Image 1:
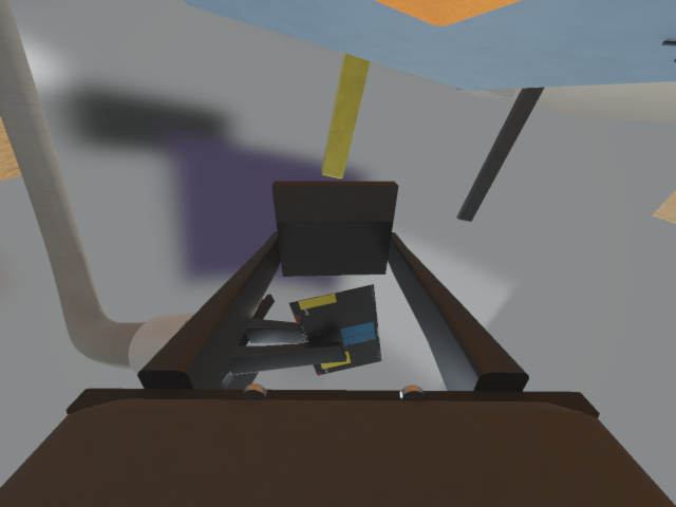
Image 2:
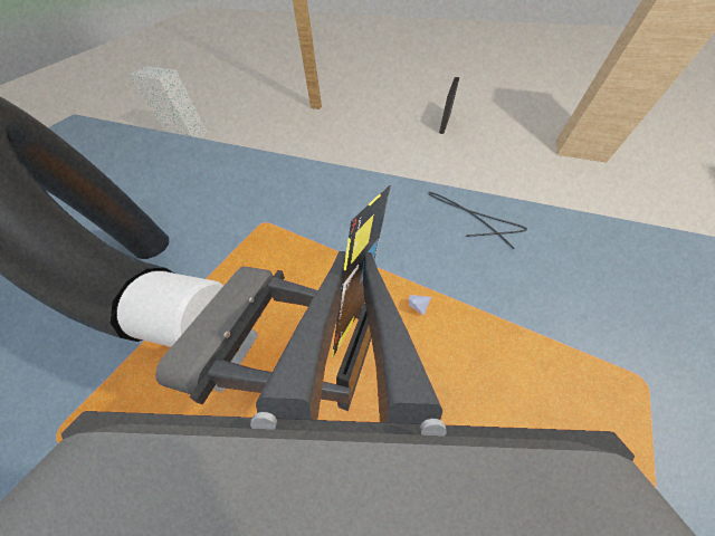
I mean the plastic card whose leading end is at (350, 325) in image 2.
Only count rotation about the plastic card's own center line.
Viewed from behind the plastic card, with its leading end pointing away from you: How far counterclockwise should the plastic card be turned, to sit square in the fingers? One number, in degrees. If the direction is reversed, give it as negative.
21
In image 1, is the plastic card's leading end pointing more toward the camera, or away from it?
toward
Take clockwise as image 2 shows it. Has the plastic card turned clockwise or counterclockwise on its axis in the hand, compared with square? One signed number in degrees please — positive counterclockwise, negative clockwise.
-21
